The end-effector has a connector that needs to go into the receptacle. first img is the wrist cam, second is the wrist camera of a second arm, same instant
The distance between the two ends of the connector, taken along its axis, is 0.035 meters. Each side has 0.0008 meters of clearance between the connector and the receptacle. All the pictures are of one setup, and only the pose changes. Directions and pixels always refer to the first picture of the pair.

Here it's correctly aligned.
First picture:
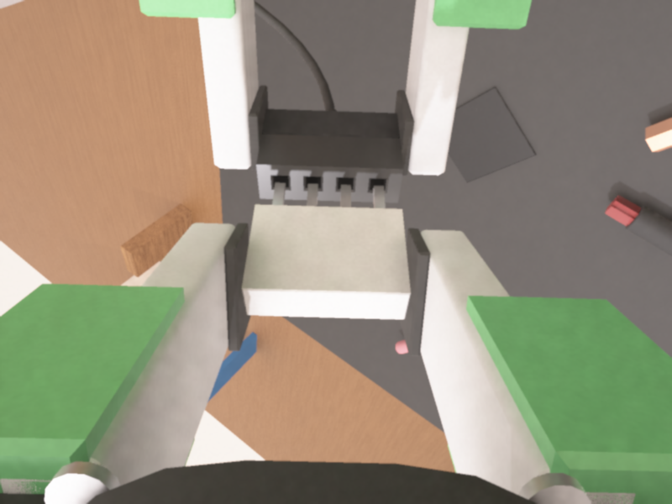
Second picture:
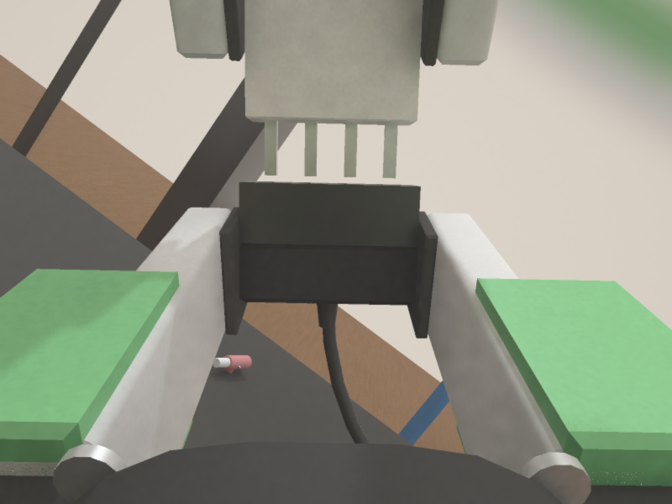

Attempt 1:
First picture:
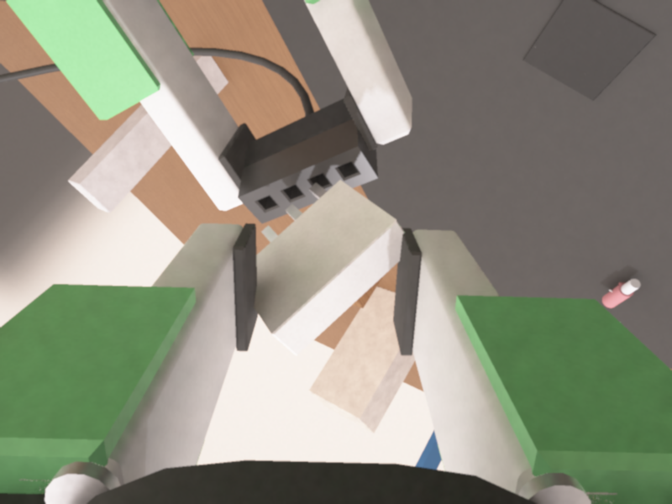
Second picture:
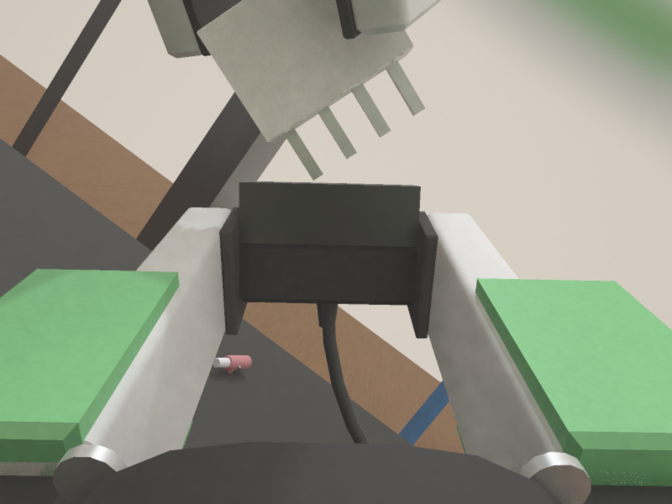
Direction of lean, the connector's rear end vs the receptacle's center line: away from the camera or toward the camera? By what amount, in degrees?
toward, 23°
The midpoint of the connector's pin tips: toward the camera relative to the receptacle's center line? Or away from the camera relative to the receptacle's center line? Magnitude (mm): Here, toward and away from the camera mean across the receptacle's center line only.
away, 5 mm
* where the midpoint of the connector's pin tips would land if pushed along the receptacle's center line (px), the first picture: (282, 199)

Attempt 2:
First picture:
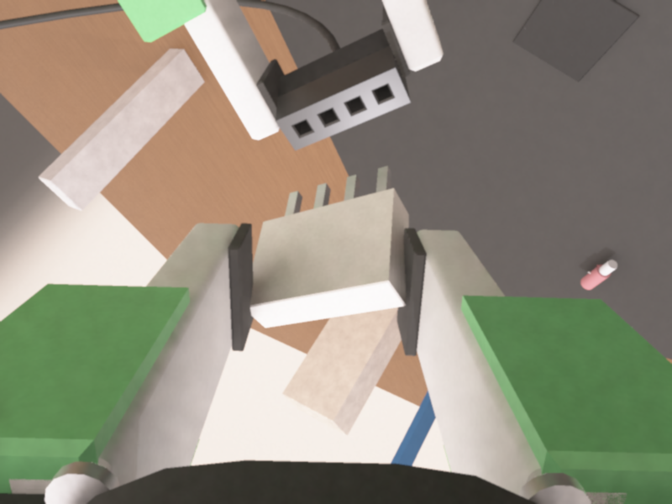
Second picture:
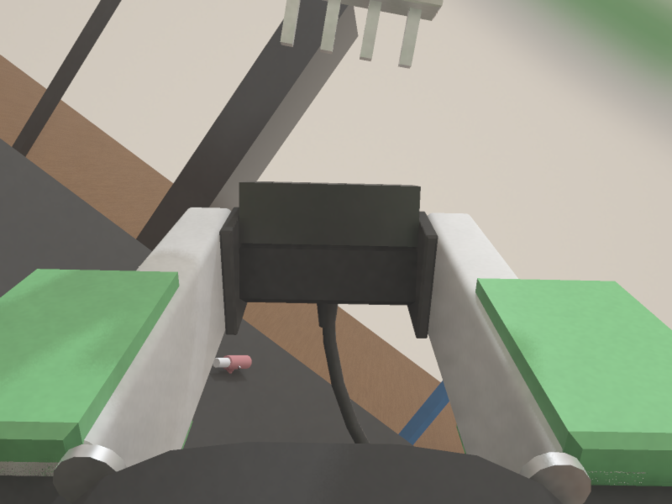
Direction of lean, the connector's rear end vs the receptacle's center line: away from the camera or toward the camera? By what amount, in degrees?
away, 5°
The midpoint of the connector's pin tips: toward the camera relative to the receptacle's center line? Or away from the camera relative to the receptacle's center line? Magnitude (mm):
away, 3 mm
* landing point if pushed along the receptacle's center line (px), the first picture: (336, 122)

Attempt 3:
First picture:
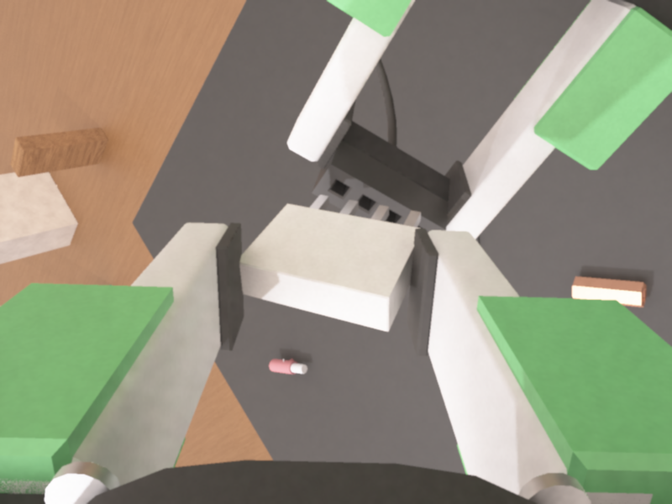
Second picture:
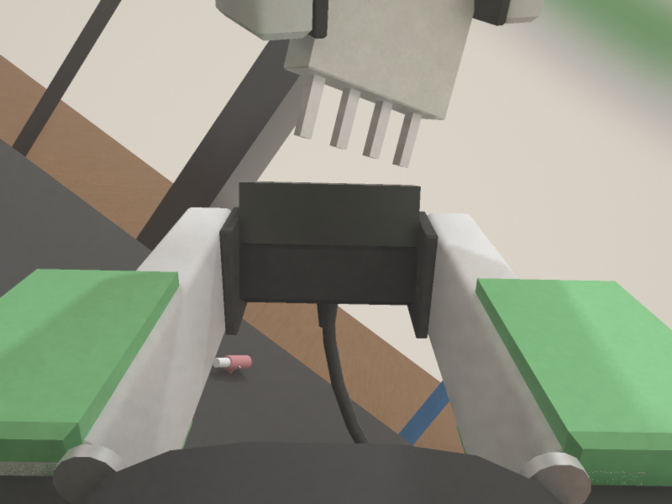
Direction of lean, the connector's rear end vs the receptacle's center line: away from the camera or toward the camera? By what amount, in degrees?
toward, 4°
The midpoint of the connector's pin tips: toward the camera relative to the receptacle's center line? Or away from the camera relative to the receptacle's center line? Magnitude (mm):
toward, 6 mm
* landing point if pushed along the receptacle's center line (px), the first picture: (372, 192)
